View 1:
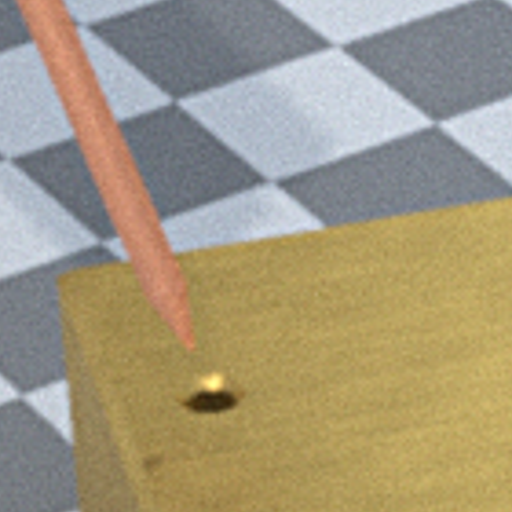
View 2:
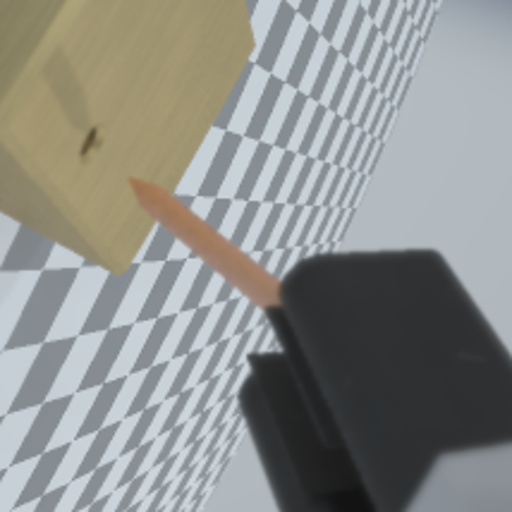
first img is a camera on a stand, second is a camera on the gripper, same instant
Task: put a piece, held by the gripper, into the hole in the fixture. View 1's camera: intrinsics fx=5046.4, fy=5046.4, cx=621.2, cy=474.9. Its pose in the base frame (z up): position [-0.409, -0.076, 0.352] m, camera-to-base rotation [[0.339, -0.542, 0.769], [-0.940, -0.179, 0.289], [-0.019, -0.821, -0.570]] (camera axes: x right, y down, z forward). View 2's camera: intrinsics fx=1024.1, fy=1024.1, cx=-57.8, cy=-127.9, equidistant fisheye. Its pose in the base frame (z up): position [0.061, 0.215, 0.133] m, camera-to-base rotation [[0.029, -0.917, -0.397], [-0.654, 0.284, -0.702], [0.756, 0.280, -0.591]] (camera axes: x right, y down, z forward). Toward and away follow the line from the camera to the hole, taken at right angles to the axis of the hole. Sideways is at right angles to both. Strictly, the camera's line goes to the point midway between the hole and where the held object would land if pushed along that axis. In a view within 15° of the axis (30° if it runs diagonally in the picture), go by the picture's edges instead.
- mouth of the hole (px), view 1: (210,394)
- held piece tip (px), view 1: (191,349)
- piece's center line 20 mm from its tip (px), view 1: (110,161)
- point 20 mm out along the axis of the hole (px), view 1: (197,222)
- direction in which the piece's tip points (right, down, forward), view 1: [0.38, 0.90, 0.20]
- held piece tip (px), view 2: (129,178)
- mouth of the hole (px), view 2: (92,143)
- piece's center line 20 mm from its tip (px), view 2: (204,241)
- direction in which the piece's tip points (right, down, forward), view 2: [-0.36, -0.18, 0.92]
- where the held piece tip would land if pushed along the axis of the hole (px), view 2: (89,159)
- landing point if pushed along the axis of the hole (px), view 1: (196,409)

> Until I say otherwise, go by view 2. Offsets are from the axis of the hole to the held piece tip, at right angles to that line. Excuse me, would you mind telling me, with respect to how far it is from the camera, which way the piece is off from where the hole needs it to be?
Too far from the camera

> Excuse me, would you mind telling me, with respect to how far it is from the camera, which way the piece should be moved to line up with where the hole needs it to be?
Nearer the camera

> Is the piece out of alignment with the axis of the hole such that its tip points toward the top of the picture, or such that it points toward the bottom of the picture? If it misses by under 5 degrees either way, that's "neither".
up

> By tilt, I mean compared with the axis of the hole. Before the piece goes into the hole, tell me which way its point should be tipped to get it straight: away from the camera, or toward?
Toward

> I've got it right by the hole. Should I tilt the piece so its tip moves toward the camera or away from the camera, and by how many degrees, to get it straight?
Tip toward the camera, 29°

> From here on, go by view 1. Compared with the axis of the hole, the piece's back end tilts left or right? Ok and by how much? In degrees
19 degrees left

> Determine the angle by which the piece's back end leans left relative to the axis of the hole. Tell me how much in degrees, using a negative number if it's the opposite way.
19
